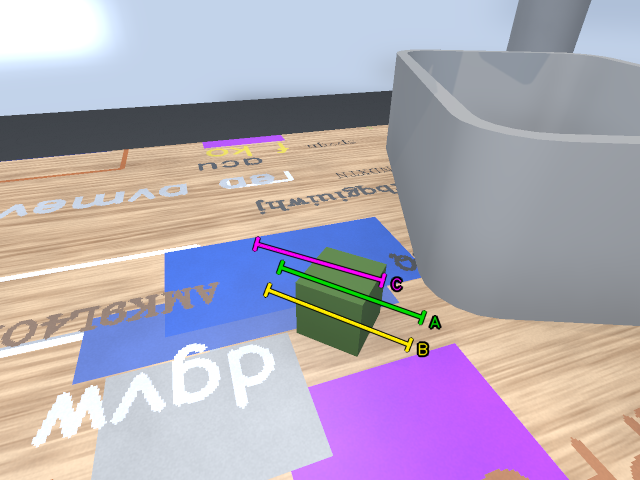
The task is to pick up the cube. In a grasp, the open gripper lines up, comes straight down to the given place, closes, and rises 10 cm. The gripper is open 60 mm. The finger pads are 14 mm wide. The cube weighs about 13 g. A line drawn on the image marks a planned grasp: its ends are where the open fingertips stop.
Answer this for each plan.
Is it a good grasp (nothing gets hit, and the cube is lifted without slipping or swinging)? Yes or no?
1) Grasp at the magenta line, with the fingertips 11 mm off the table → No
